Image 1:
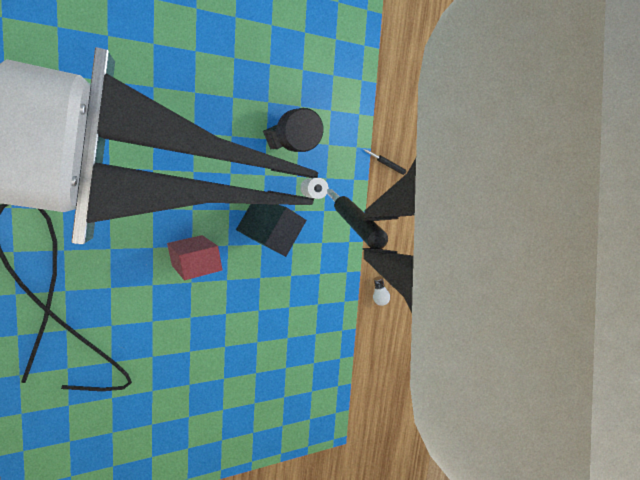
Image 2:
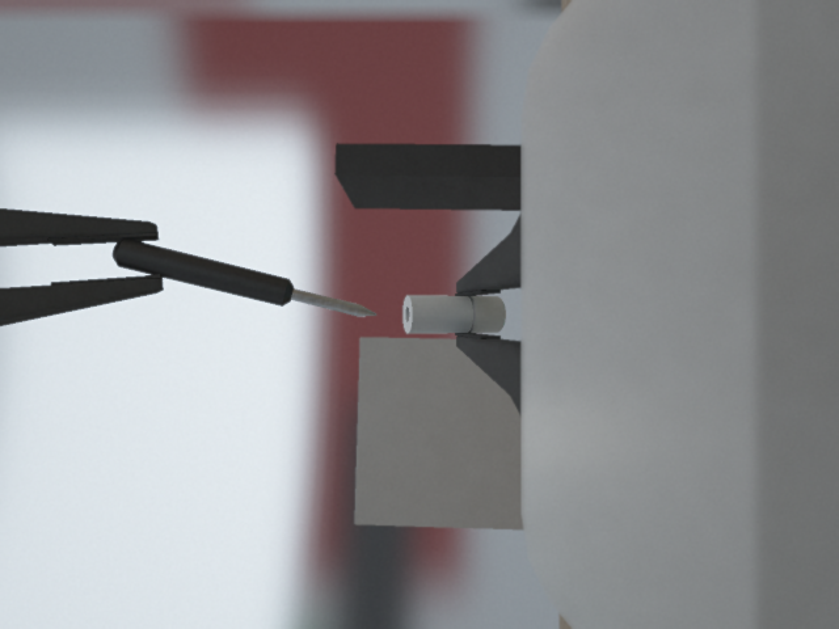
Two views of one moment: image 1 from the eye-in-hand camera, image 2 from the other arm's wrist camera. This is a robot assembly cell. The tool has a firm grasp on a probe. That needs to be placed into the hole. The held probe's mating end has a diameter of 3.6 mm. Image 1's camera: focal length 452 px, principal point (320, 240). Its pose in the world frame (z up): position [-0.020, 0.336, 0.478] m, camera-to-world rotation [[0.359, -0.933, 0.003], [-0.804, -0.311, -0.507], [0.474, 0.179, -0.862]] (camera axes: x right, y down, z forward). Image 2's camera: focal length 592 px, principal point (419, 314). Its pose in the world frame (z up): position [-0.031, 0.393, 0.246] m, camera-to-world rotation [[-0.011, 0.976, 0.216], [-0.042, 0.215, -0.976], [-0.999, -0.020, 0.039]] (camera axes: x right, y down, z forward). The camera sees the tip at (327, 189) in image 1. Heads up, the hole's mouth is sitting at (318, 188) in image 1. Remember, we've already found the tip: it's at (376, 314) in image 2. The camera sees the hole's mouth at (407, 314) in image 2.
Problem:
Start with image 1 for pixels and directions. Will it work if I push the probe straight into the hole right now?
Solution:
Not yet. Tilt the probe's rear end 4° left and 15° up in the image, pivoting on its tip. Shift the probe 3 mm left. Then guide it straight in.
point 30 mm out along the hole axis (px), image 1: (329, 188)
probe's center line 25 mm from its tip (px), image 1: (340, 202)
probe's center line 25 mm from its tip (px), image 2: (295, 294)
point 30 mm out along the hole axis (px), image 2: (307, 314)
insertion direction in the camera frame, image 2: [0.96, 0.00, 0.27]
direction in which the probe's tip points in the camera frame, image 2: [0.96, 0.24, 0.15]
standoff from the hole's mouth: 9 mm
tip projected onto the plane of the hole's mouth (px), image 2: (404, 314)
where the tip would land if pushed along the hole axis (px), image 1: (324, 189)
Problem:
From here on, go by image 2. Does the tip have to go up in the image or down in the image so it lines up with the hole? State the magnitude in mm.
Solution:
0 mm
